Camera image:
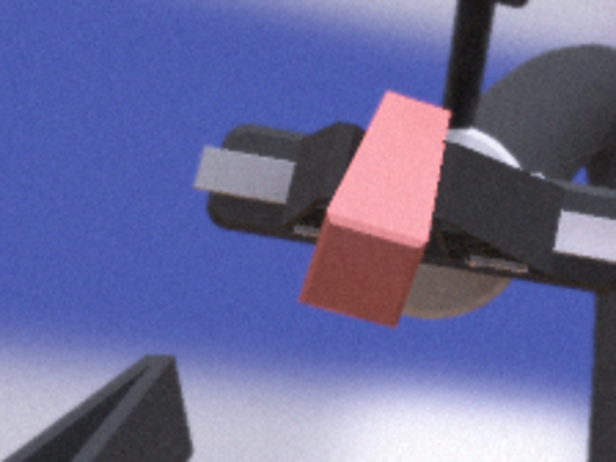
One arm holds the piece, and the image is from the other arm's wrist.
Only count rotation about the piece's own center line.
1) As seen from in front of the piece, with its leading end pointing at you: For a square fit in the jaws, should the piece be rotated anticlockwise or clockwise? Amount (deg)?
9 degrees anticlockwise
